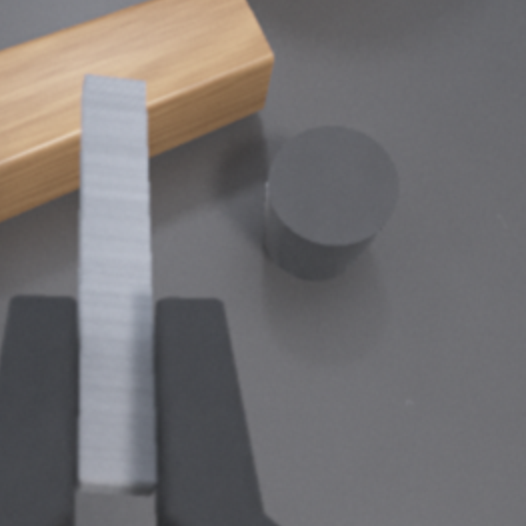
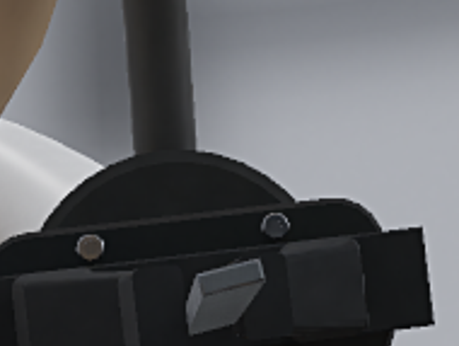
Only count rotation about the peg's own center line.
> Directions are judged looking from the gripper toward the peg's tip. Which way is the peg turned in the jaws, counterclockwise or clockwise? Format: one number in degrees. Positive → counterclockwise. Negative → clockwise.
-8
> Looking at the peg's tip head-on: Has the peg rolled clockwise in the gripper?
No
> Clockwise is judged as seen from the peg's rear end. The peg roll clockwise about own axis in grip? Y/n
Yes
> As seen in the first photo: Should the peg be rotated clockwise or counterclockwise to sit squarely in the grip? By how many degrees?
Counterclockwise, 8°
